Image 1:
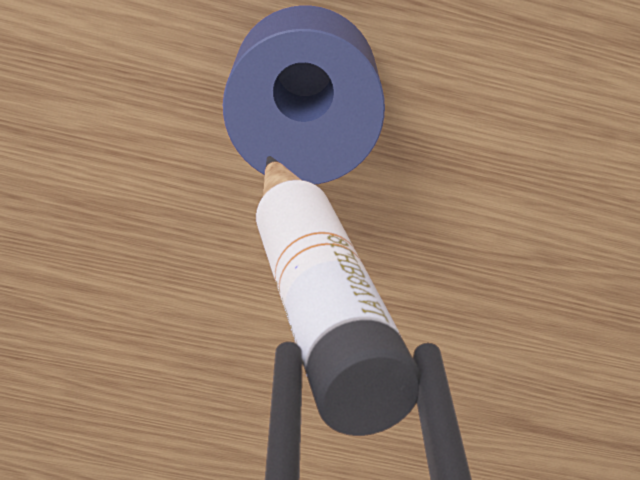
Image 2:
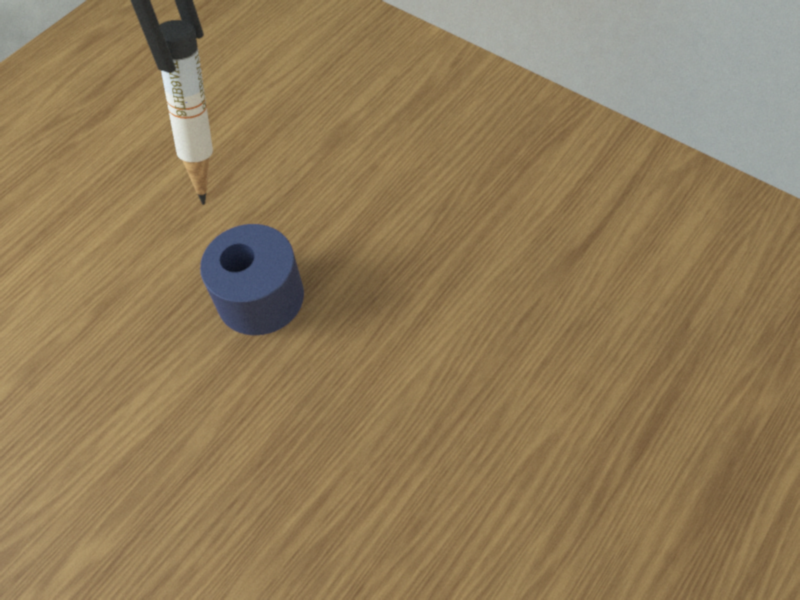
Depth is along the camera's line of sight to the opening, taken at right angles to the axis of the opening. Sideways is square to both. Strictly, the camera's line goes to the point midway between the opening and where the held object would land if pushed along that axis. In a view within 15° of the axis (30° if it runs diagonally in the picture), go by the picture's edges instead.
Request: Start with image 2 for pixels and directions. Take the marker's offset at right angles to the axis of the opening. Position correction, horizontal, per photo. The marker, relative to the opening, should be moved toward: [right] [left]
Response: Right

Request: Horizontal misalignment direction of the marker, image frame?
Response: left

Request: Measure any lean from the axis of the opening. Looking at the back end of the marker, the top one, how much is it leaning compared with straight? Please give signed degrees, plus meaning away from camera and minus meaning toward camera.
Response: +8°

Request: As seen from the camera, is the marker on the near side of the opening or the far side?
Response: near

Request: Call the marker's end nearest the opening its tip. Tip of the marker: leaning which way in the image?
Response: Left

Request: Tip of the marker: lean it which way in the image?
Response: Right

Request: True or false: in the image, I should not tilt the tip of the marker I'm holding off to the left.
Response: True
